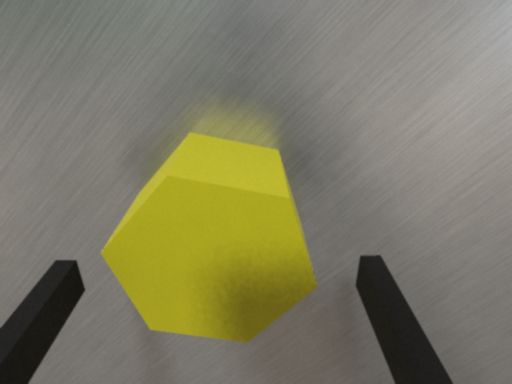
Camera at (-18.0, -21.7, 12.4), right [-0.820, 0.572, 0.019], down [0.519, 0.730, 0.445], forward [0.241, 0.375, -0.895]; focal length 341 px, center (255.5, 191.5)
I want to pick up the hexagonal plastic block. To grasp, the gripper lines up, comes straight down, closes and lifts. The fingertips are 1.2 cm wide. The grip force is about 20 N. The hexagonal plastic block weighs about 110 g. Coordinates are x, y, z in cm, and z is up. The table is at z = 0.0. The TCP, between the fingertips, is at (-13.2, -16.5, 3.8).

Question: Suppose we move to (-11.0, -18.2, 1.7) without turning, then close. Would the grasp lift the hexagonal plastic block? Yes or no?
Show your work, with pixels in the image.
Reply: Open fingertips: (30, 233) and (266, 230)
Their height above the table: 1.7 cm
Way in: a finger hits the hexagonal plastic block at (273, 257).
Answer: No

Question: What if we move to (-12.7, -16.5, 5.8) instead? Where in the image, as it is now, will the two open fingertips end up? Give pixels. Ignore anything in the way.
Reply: (37, 331) and (362, 325)

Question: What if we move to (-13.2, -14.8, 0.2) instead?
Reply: (148, 242) and (350, 239)
